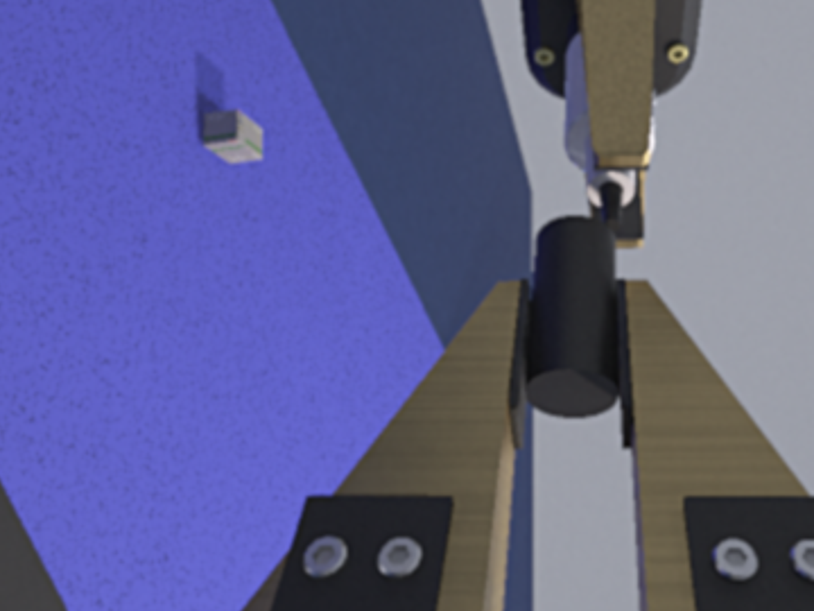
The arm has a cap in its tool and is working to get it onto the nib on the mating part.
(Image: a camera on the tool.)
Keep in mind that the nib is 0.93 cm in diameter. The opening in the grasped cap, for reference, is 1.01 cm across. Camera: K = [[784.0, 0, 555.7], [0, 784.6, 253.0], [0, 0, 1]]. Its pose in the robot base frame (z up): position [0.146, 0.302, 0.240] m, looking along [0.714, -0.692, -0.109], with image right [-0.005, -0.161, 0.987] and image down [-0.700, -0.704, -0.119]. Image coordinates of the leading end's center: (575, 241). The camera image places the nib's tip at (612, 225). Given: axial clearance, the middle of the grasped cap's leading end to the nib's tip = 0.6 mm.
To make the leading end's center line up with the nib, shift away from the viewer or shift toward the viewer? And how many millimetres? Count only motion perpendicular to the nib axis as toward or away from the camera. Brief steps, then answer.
Leading end at (575, 241), nib at (612, 225)
Gap along the axis ≈ 0.6 mm
Pushed straight on, it lands at (575, 239)
Its miss has a component of 13.0 px away from the viewer
Scale that way ≈ 4.24 px/mm
Offset = 13.0 / 4.24 = 3.1 mm
=> 3.1 mm toward
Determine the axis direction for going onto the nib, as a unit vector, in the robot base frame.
[1.00, 0.00, 0.03]
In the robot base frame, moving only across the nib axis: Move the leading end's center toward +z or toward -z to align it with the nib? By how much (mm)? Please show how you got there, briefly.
Move to the right ≈ 6.3 mm, along [-0.03, -0.12, 0.99]
Move away from the viewer ≈ -3.1 mm, along [0.00, -0.99, -0.12]
z: 6.3 × 0.99 + -3.1 × -0.12 = 6.6 mm
=> 6.6 mm +z
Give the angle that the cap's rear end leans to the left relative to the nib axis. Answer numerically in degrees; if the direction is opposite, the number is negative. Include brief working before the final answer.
Leading end at (575, 241)
30 mm back along its center line: (572, 392)
If it were straight, that would be at (573, 384)
The difference has a component of 2.3 px to the left
At about 6.81 px/mm, that's 2.3 / 6.81 = 0.3 mm
Its rear end leans asin(0.3 / 30) = 1° that way, so its leading end points to the right
=> 1
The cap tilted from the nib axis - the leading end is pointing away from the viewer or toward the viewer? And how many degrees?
4° toward
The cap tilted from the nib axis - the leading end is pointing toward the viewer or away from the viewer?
toward
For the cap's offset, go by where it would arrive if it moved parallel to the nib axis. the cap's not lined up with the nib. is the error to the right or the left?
to the left
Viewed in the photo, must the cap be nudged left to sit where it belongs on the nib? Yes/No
No
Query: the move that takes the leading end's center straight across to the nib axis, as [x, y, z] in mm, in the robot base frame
[-0.2, 2.3, 6.6]
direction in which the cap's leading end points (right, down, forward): [0.03, -0.75, 0.66]
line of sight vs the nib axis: 43°
